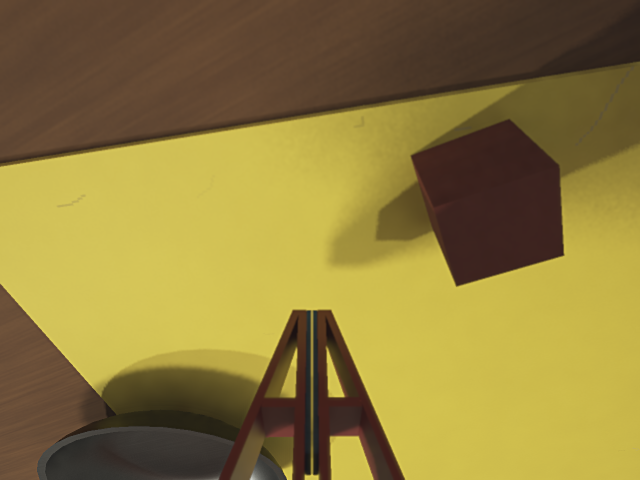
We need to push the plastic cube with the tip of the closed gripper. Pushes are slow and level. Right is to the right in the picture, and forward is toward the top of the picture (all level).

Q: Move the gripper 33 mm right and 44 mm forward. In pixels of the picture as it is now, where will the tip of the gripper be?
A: [470, 174]

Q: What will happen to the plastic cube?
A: It slides, and turns clockwise by about 45° (seen from above).

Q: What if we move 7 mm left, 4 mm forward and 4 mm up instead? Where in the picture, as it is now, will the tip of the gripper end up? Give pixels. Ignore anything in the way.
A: [285, 323]

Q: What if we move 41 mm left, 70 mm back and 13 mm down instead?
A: [211, 415]
